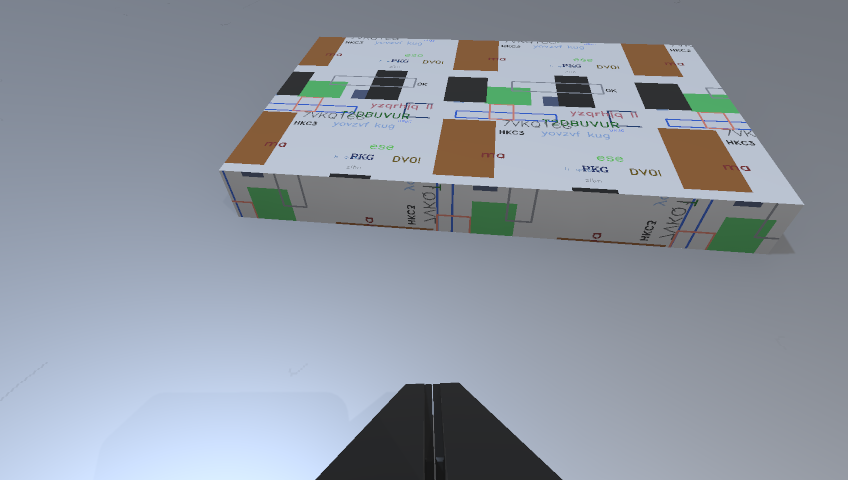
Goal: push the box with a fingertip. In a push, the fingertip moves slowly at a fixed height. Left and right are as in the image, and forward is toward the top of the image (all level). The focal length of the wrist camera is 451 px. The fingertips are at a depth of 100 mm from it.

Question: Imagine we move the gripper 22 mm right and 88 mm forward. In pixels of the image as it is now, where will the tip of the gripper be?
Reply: (490, 172)

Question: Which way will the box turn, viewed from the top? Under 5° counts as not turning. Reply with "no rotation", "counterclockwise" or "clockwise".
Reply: no rotation

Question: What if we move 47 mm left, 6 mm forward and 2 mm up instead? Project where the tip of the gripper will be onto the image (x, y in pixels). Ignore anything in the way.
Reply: (226, 388)

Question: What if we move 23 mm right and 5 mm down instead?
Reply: (533, 421)
